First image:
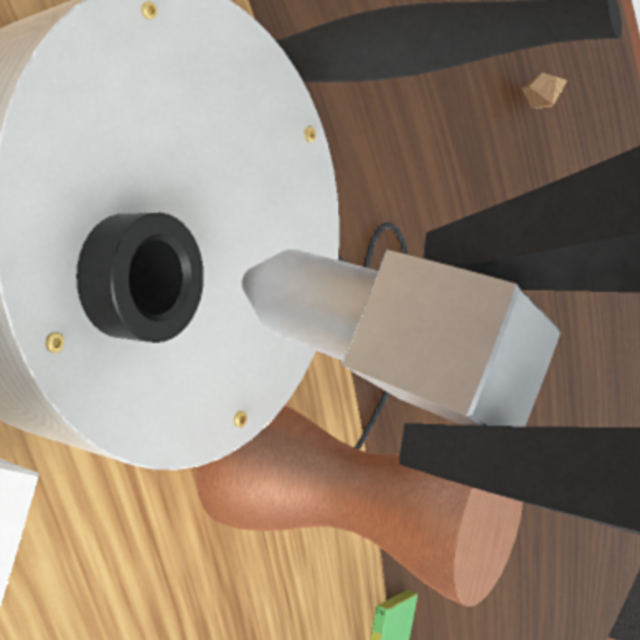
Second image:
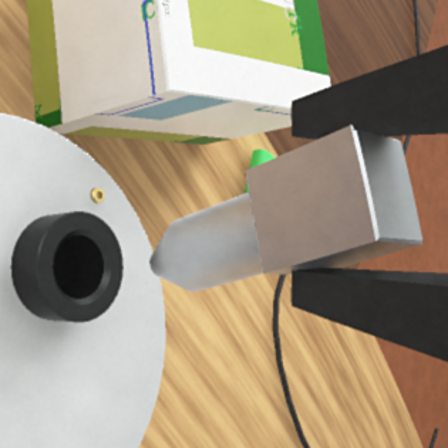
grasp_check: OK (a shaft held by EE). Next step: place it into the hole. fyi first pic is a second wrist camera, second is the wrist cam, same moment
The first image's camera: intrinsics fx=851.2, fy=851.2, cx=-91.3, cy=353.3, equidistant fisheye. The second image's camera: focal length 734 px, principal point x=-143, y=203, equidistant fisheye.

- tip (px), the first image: x=252, y=281
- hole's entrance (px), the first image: x=160, y=277
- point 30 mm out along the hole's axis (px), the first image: x=274, y=284
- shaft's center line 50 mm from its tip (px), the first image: x=480, y=357
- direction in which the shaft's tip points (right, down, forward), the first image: [-0.35, -0.27, 0.89]
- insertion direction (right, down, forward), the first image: [-0.45, -0.10, 0.89]
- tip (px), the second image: x=158, y=264
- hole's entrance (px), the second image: x=82, y=266
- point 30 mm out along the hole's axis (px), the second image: x=169, y=264
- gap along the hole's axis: 25 mm
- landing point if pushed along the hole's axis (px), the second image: x=86, y=266
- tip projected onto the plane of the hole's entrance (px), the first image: x=157, y=276
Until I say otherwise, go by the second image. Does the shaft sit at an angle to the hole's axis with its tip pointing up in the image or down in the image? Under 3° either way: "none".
down
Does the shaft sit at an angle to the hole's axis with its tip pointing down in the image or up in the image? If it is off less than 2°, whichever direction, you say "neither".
down
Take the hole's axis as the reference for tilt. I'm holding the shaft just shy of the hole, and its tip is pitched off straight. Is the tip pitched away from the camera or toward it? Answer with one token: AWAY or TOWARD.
TOWARD
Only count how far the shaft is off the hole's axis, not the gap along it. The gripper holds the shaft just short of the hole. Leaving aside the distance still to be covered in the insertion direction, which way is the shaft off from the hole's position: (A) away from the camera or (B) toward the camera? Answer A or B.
A
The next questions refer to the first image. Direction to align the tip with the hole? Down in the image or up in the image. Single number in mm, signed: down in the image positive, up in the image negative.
0
